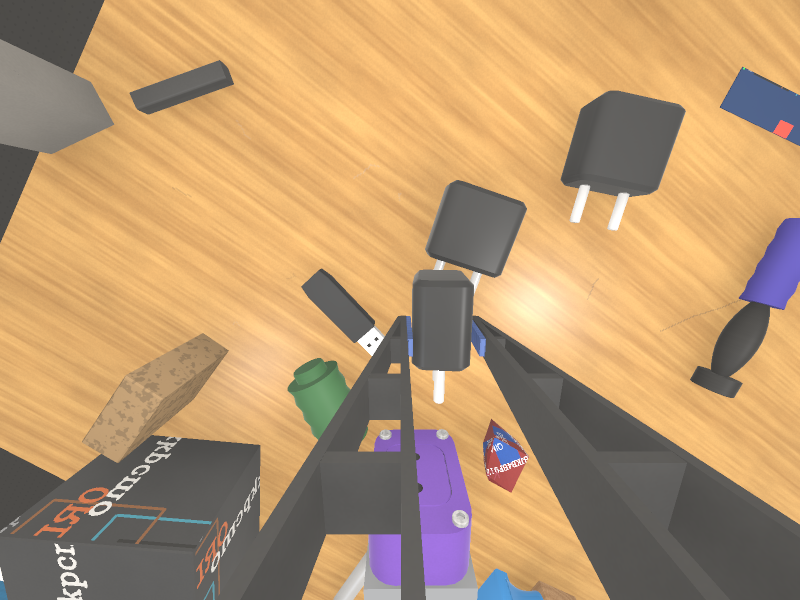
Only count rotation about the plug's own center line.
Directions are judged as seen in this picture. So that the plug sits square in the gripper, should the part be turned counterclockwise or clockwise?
counterclockwise
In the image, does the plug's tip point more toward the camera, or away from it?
away
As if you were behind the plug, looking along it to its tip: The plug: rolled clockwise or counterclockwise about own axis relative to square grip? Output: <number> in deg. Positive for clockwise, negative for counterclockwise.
4.6
